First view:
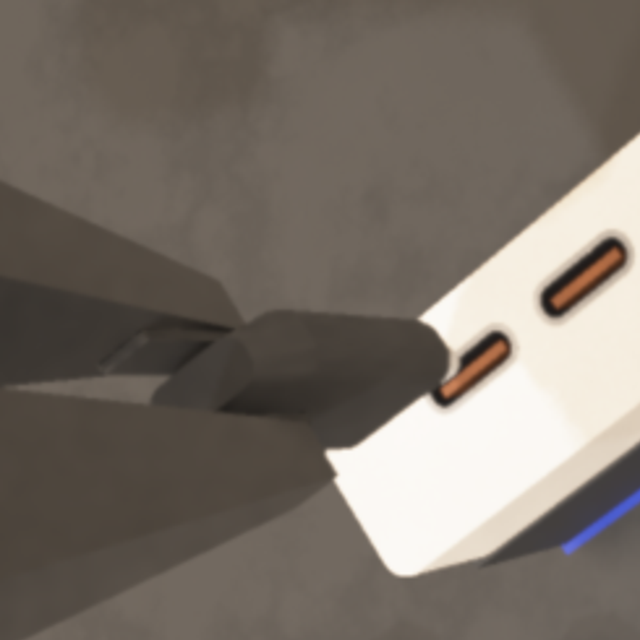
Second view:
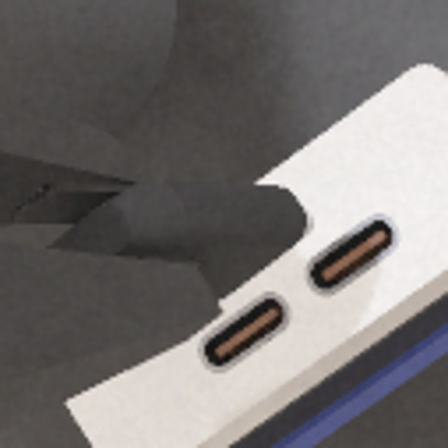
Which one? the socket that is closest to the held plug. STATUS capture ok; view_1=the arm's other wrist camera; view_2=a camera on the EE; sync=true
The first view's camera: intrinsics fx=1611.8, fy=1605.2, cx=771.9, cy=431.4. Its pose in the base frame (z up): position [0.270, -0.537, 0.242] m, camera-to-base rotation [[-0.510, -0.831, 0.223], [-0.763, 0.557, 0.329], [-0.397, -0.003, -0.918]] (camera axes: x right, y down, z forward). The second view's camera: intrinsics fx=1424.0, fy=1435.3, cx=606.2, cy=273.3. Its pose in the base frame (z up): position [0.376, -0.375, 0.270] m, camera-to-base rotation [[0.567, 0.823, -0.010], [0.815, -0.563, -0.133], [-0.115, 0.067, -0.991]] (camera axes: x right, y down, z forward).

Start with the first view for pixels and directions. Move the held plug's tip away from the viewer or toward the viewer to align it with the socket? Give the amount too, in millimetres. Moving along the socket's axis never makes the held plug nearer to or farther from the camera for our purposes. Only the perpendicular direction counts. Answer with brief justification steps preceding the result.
The first view: tip at (411, 385), socket at (470, 369)
The second view: tip at (272, 243), socket at (352, 255)
Let g be the gap along the axis, d the offset away from the first view's camera, and s the offset downward in the first view
s ≈ 1.6 mm
In the first view it looks 7.4 mm out along the axis: 0.52 g + 0.85 d - 0.01 s = 7.4
In the second view it looks 11.2 mm out along the axis: 0.33 g - 0.94 d + 0.08 s = 11.2
Solving: g = 21.3 mm, d = -4.3 mm
So: Away, 4.3 mm
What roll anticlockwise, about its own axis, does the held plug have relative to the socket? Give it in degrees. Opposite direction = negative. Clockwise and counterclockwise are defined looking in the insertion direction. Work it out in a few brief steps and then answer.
Across its tip, its midline runs from (402, 370) to (420, 400)
Matched to the socket, that would run from (402, 370) to (420, 399)
So it's rolled about 0°
So: 0
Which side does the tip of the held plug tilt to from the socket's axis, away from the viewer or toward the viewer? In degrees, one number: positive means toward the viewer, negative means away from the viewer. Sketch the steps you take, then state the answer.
Tip at (411, 385)
30 mm back along its center line: (279, 386)
If it were straight, that would be at (255, 395)
The difference has a component of 23.2 px toward the viewer
At about 7.61 px/mm, that's 23.2 / 7.61 = 3.0 mm
Its back end leans asin(3.0 / 30) = 6° that way, so its tip points away from the viewer
So: -6
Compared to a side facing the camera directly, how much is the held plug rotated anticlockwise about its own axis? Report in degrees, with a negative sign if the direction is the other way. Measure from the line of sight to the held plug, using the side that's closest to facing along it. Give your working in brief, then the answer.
Across its tip, its midline runs from (402, 370) to (420, 400)
Square to the camera, that would run from (411, 367) to (411, 403)
So it's rolled about 34° anticlockwise
So: +34
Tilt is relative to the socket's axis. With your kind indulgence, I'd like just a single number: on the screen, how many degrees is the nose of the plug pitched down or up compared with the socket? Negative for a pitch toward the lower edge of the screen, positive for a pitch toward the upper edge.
-2°
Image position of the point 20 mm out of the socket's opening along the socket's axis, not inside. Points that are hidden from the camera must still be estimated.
(387, 373)
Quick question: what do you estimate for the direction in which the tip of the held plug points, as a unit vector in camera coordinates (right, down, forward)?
[0.26, -0.03, 0.97]
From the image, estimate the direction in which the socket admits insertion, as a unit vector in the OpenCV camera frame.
[0.35, -0.06, 0.93]
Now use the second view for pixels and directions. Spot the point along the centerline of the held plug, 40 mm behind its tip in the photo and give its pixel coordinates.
(105, 247)
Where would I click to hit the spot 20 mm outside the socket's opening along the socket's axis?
(305, 253)
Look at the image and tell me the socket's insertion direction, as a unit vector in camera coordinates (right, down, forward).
[0.16, 0.00, 0.99]
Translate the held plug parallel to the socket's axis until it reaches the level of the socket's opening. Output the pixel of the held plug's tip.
(325, 246)
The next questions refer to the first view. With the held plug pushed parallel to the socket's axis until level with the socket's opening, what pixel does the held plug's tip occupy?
(498, 379)
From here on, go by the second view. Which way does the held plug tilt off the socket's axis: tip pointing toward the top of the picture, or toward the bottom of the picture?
Up
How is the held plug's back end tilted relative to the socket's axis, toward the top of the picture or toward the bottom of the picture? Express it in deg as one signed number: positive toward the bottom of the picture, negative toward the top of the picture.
+2
